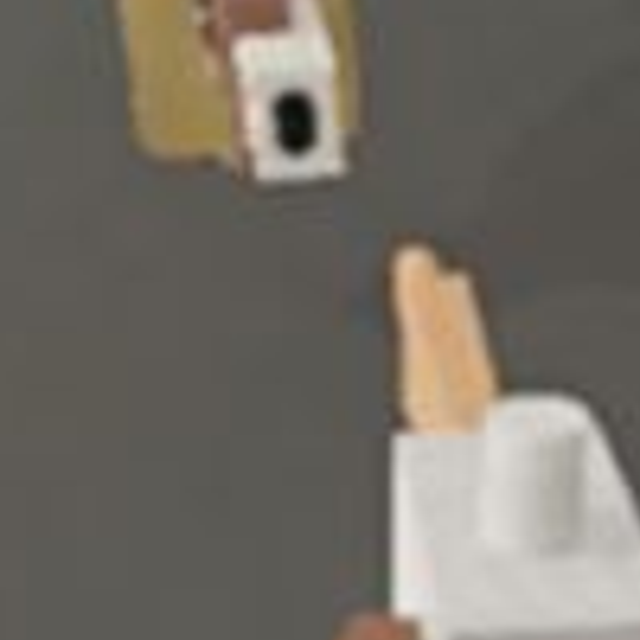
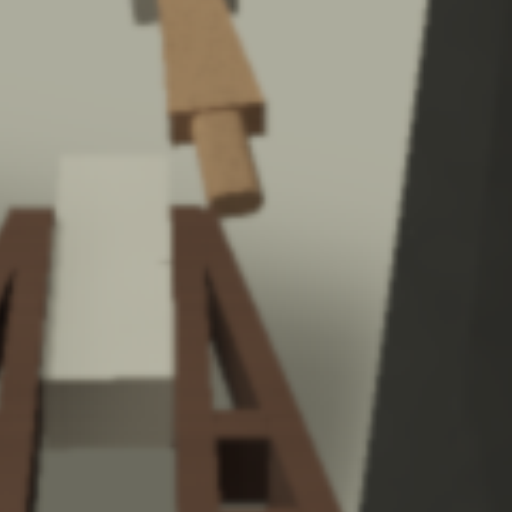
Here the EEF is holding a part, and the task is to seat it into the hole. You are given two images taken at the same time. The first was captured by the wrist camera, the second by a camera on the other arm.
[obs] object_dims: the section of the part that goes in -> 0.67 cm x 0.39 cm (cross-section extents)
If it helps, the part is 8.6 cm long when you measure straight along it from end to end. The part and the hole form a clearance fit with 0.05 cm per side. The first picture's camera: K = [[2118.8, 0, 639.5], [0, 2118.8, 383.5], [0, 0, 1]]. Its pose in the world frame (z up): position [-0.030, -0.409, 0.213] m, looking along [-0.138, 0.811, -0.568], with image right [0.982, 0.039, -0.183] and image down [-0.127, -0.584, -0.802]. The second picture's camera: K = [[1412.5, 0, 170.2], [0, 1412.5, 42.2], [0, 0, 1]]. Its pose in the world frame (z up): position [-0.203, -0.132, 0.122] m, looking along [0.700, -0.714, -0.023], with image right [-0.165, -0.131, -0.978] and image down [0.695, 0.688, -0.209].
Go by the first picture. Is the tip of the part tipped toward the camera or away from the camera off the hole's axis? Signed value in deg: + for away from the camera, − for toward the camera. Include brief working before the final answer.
Tip at (416, 280)
50 mm back along its center line: (483, 494)
If it were straight, that would be at (494, 540)
The difference has a component of 46.3 px toward the camera
At about 11.1 px/mm, that's 46.3 / 11.1 = 4.2 mm
Its back end leans asin(4.2 / 50) = 5° that way, so its tip points away from the camera
Final answer: 5
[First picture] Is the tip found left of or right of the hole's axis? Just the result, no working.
Right
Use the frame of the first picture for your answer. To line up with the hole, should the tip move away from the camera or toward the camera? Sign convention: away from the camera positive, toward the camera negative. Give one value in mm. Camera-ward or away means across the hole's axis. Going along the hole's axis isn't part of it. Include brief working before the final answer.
The first picture: tip at (416, 280), hole at (295, 123)
The second picture: tip at (236, 204), hole at (114, 188)
Let g be the gap along the axis, d the offset away from the first picture's camera, and s the offset to the right in the first picture
s ≈ 7.5 mm
In the first picture it looks 17.2 mm out along the axis: 0.34 g + 0.94 d - 0.05 s = 17.2
In the second picture it looks -1.5 mm out along the axis: 0.58 g - 0.09 d - 0.81 s = -1.5
Solving: g = 10.2 mm, d = 15.0 mm
Final answer: -15.0
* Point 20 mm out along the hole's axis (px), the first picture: (311, 198)
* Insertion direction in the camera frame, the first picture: [-0.21, -0.44, 0.87]
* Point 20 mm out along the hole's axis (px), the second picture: (117, 89)
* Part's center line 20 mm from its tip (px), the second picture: (214, 110)
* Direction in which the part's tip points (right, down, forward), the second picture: [0.10, 0.50, -0.86]
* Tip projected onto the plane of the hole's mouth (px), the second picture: (241, 261)
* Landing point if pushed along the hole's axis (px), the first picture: (403, 239)
